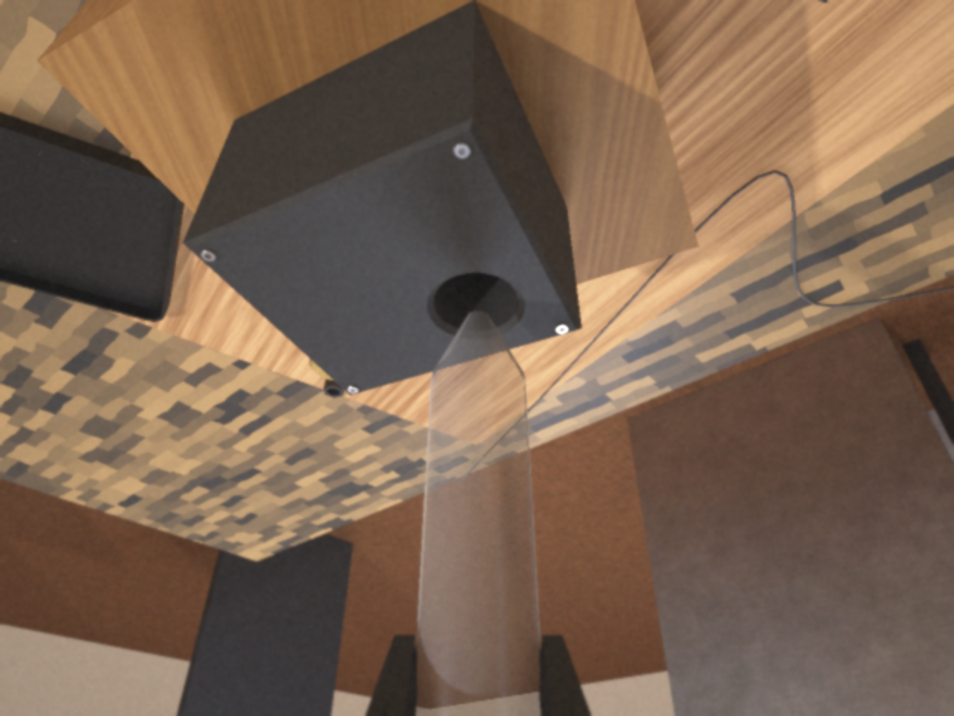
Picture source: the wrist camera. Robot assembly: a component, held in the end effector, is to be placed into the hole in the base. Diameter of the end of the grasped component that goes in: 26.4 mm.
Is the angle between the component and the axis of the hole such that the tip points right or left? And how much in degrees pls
0.2 degrees left
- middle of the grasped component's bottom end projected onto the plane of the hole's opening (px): x=478, y=292
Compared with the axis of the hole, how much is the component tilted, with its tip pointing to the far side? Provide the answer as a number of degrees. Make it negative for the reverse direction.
0.5
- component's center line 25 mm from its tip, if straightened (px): x=477, y=385
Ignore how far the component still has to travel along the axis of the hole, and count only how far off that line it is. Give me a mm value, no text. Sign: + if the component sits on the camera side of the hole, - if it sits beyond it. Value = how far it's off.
7
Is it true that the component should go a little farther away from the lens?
Yes
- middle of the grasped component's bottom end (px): x=478, y=318
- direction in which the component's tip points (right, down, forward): [0.00, -0.79, 0.61]
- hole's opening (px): x=475, y=307
